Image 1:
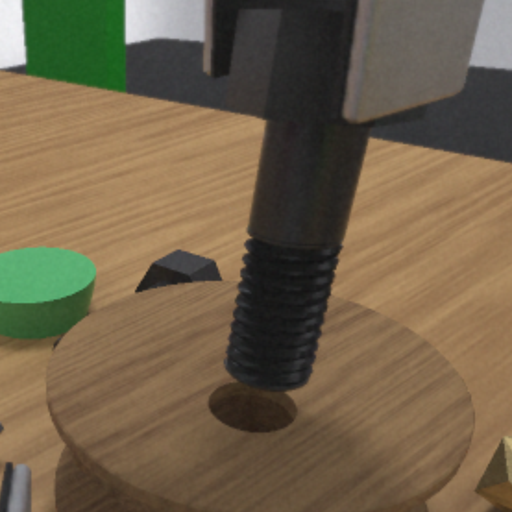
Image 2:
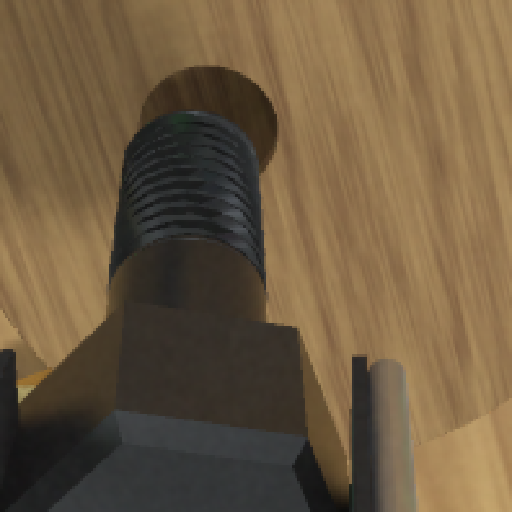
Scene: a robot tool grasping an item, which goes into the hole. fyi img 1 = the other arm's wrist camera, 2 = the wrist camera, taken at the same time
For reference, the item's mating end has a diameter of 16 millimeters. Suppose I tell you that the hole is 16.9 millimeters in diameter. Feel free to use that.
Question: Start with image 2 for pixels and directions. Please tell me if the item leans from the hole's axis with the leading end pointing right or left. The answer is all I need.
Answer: Left

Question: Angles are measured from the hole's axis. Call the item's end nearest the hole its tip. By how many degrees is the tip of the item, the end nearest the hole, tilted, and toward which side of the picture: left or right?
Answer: 4° to the left

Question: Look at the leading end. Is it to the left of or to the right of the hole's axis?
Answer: Left

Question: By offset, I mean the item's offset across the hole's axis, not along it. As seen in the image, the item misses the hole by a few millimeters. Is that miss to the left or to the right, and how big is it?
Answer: To the left, 1 mm

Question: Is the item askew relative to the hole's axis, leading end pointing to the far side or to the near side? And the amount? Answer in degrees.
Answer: 6° to the near side

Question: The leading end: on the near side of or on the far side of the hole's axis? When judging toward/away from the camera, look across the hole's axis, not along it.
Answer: Far side

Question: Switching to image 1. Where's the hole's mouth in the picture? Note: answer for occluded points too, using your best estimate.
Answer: x=251, y=405

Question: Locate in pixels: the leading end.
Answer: x=266, y=372

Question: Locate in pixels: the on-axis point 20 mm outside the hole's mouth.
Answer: x=264, y=316

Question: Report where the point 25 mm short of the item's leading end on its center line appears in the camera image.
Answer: x=292, y=243

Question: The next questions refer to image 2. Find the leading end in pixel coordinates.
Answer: x=190, y=167

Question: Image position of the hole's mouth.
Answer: x=208, y=131

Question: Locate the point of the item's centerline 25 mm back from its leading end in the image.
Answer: x=187, y=291

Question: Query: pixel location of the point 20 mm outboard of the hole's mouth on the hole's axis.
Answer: x=198, y=201

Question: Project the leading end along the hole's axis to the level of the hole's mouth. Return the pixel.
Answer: x=195, y=138

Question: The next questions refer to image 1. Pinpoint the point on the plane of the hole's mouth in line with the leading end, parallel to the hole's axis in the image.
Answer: x=260, y=408

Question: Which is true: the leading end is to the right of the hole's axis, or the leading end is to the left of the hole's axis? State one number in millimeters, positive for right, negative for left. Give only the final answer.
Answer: +2

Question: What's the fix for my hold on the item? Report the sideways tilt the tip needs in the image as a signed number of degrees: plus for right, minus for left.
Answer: 3°

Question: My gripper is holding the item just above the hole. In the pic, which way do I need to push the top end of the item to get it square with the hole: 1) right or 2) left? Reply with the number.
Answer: 2
